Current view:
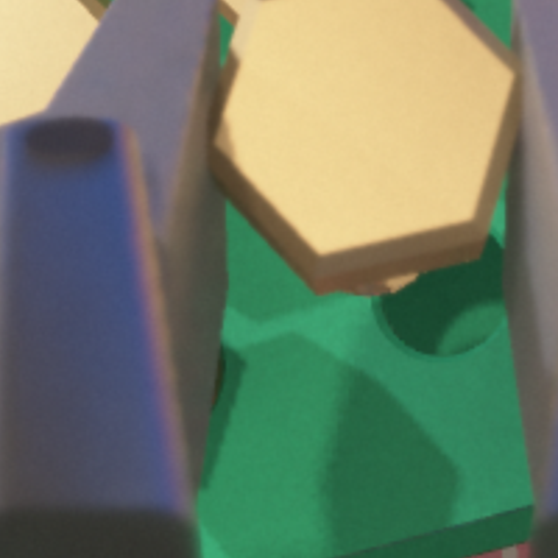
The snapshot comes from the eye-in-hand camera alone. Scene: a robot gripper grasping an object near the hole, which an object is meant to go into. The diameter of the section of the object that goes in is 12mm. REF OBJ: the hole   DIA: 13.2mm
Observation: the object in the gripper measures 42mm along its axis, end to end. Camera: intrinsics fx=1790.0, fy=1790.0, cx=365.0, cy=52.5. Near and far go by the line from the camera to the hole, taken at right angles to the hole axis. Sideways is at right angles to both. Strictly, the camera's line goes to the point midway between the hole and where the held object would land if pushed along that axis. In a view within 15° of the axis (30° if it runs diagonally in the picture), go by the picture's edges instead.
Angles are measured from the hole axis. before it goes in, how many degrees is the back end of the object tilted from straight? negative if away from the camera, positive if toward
+19.2°
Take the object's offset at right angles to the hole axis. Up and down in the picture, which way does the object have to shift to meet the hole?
Down
